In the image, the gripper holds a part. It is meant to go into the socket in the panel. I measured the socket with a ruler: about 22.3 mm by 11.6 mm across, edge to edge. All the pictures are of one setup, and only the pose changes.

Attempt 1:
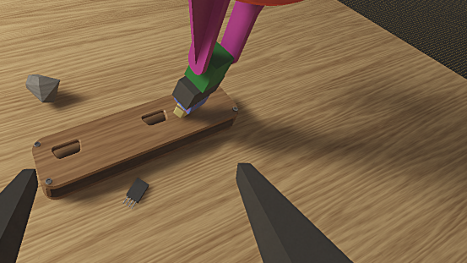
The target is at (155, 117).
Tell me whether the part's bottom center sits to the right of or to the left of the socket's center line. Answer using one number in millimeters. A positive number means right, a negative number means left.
+23.8
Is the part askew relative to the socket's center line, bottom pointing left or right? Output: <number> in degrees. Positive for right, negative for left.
-9.5
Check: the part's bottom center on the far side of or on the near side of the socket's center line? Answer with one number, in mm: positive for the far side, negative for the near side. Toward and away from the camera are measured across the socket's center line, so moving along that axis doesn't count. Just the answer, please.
+11.9
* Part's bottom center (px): (183, 111)

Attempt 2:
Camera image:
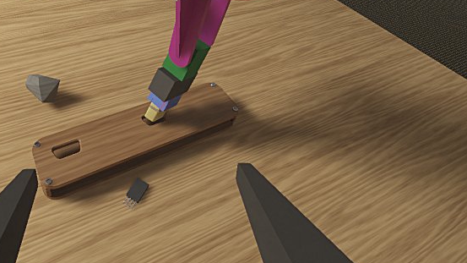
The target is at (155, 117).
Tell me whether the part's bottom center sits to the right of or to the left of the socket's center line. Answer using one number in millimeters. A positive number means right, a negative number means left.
-1.2
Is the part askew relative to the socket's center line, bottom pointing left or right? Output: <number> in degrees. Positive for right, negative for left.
-16.6
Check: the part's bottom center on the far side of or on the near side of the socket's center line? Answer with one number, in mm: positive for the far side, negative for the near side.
-2.0
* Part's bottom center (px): (154, 116)

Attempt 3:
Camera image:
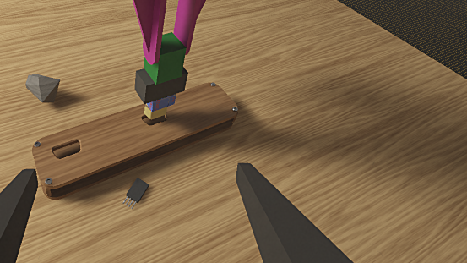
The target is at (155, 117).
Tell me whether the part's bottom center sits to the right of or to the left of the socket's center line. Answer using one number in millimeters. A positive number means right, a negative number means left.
0.0
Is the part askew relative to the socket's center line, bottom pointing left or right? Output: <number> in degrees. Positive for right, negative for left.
0.0
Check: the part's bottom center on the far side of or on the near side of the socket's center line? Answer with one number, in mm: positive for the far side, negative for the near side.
0.0
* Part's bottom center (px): (156, 113)

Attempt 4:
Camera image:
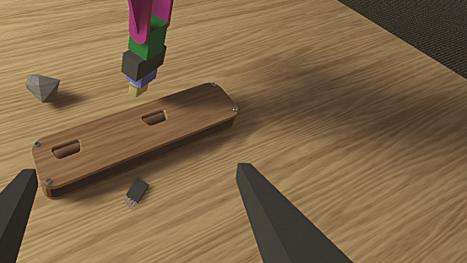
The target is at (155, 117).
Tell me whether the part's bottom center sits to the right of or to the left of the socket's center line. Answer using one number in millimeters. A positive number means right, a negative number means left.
-18.3
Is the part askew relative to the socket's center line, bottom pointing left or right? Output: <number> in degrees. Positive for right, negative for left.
-3.2
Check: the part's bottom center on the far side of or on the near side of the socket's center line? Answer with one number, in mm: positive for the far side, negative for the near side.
+28.5
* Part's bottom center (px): (138, 91)

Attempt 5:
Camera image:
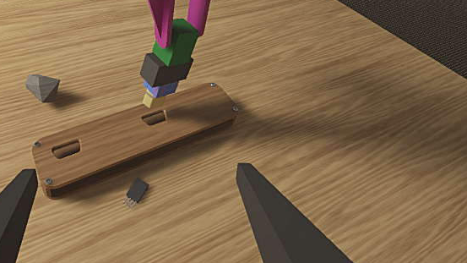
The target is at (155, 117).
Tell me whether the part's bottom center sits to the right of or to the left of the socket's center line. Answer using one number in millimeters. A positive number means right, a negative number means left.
-3.3
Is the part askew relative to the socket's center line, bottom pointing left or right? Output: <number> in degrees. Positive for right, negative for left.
-9.3
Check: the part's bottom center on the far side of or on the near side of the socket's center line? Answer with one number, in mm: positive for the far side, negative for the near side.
+5.4
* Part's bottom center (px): (153, 103)

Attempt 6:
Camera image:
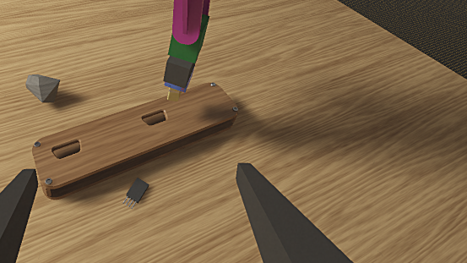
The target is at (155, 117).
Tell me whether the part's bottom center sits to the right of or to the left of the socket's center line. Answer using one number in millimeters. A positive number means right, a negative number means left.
+13.7
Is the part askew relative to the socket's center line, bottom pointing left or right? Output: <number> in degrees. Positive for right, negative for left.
-1.3
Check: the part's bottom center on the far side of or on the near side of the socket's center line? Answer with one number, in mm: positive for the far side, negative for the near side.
+10.7
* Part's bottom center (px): (175, 93)

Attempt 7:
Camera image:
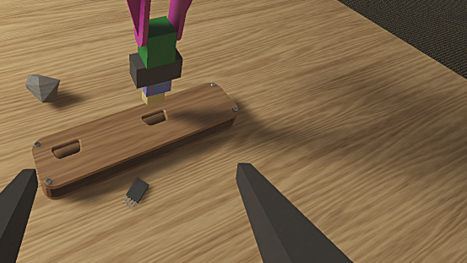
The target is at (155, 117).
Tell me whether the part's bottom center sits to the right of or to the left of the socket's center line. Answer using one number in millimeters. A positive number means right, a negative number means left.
-3.5
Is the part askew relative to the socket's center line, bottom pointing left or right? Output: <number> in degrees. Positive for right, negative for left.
+3.4
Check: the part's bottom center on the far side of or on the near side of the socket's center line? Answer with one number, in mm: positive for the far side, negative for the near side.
+4.7
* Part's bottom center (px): (154, 99)

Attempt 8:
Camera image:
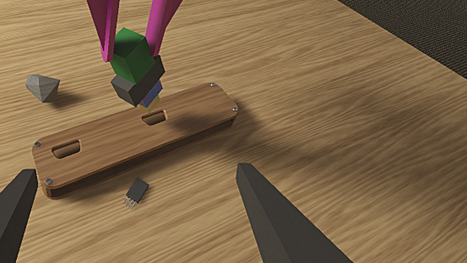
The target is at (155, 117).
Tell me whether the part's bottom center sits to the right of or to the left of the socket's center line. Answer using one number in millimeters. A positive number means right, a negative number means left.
-5.5
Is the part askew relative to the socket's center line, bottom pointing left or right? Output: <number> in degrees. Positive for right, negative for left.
+16.8
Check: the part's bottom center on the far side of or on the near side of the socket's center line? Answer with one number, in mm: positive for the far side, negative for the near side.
-3.8
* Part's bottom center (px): (151, 104)
